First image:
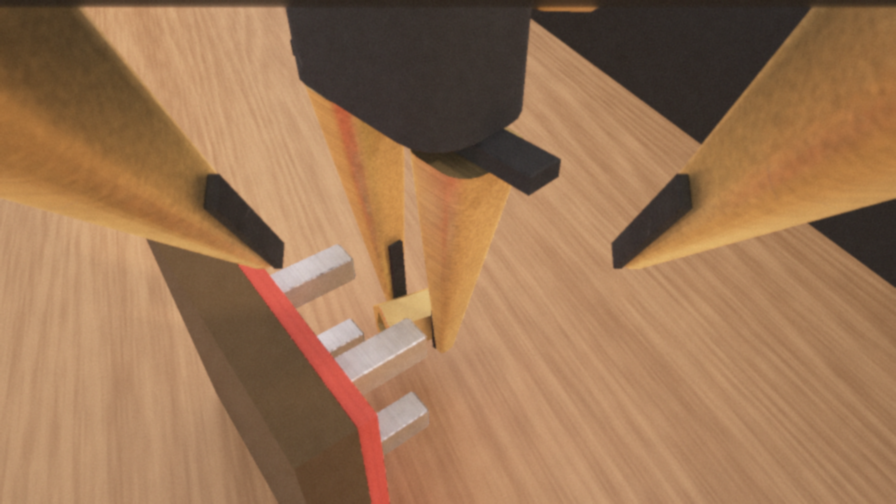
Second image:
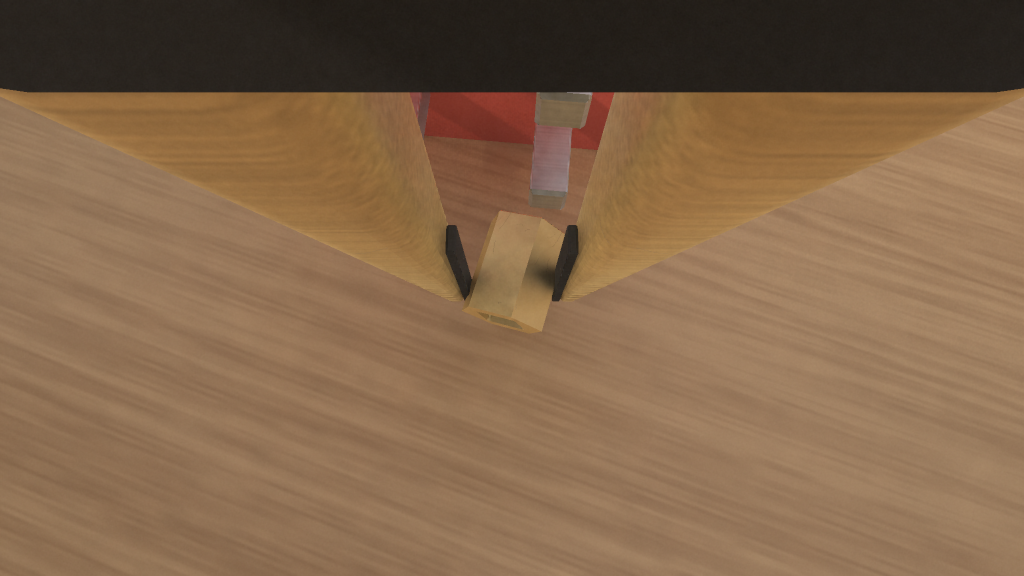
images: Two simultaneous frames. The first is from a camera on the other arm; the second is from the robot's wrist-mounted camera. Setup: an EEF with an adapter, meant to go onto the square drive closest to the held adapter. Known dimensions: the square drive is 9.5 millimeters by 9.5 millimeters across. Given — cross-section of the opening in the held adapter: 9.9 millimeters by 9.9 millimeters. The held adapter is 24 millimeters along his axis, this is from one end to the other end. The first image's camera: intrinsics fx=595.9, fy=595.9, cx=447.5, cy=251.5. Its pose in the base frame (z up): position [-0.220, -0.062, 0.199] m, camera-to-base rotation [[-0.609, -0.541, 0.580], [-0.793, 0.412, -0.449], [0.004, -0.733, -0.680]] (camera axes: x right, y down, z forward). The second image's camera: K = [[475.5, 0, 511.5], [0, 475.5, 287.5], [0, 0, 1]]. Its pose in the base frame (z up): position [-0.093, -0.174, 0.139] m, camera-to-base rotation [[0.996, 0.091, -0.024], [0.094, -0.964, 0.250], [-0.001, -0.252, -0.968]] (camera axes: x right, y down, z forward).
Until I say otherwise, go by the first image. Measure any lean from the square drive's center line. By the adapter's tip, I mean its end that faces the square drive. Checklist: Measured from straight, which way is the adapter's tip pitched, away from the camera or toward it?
The tip is pitched 5.5° away from the camera.
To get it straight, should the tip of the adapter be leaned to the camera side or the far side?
Lean it 5.5° to the camera side.
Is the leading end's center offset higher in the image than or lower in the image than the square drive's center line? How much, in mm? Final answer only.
Lower, 2.9 mm
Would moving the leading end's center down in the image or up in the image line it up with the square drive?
Up
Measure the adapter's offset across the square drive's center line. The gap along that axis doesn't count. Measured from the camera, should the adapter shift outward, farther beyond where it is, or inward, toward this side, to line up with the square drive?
Outward
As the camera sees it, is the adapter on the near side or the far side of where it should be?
the near side
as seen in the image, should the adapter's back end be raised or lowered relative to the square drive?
it should be raised.
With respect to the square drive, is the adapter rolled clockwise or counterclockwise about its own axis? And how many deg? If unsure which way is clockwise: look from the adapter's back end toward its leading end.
Counterclockwise, 14.8 deg
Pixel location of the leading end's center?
[382, 328]
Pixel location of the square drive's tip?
[359, 332]
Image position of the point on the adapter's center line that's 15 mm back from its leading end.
[419, 316]
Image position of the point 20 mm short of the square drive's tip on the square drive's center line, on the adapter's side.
[404, 308]
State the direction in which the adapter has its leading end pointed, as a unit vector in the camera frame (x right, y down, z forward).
[-0.90, 0.27, -0.35]
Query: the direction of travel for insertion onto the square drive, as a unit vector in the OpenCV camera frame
[-0.79, 0.41, -0.45]
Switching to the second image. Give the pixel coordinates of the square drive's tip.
[547, 202]
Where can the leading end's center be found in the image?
[529, 228]
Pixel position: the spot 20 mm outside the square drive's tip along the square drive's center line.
[540, 277]
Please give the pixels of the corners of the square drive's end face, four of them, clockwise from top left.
[532, 193], [564, 196], [561, 209], [530, 207]
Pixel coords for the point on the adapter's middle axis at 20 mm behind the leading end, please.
[505, 304]
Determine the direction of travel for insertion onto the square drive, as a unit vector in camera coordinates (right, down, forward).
[0.09, -0.96, 0.25]
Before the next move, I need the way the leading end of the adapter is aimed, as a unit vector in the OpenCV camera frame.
[0.29, -0.93, 0.21]
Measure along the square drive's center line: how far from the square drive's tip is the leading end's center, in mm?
7.7 mm
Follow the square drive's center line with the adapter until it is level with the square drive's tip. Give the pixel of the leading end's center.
[531, 200]
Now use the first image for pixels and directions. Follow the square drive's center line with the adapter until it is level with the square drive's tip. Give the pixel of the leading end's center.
[364, 338]
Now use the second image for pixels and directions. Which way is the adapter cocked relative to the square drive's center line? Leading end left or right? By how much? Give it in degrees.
Right, 11.5 deg
